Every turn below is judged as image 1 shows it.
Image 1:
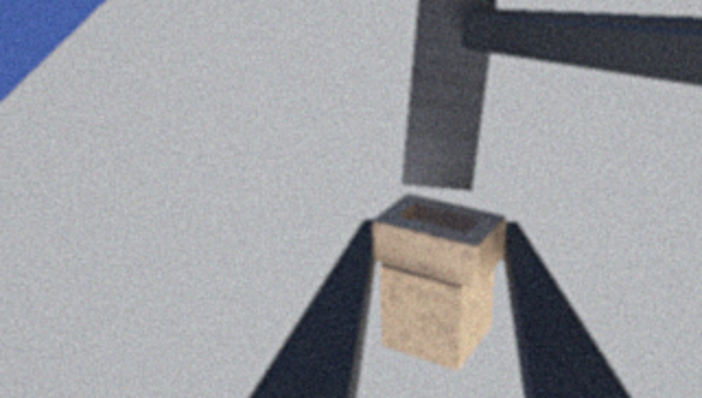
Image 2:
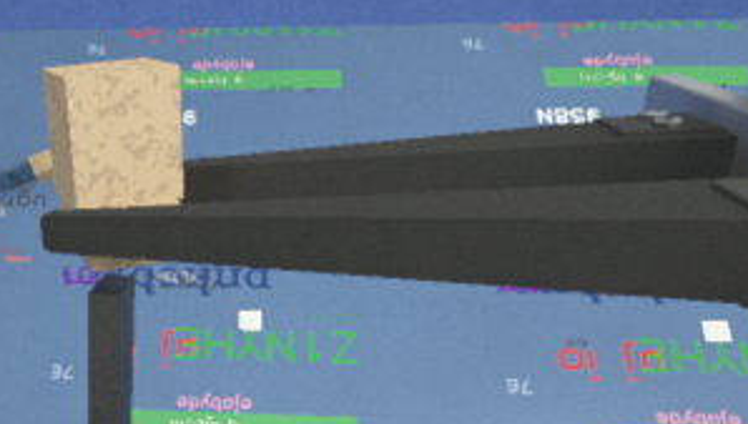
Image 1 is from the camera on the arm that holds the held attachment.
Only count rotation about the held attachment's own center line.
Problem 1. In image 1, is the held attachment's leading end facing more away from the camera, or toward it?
toward
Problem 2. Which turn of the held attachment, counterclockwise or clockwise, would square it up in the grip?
counterclockwise
